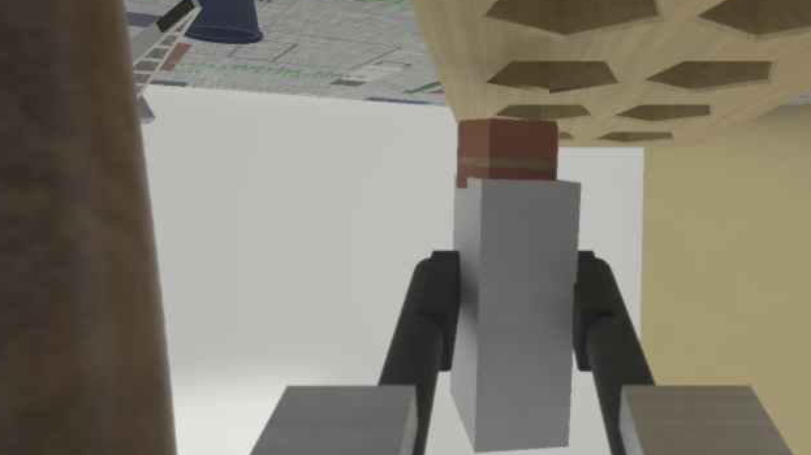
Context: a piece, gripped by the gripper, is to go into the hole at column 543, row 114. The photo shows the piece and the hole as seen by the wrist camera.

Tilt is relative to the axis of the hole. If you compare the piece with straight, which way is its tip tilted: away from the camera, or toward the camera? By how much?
Toward the camera, 7 degrees

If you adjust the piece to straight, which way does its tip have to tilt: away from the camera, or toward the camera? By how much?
Away from the camera, 7 degrees

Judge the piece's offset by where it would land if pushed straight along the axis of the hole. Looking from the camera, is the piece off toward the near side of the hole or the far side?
Near side

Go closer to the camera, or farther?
Farther.

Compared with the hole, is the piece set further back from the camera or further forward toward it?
Further forward

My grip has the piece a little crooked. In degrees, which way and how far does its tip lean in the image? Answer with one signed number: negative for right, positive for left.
-2°

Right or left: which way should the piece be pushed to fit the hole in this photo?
It should be pushed to the right.
